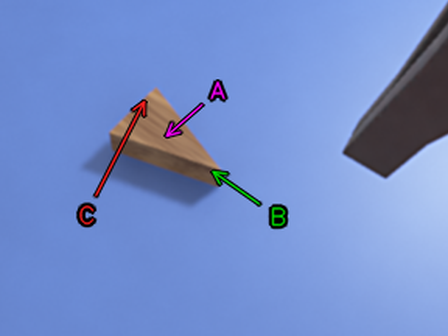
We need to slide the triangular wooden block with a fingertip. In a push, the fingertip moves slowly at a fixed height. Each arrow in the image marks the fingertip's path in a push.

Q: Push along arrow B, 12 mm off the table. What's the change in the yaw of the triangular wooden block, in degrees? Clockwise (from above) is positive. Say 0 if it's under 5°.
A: 0
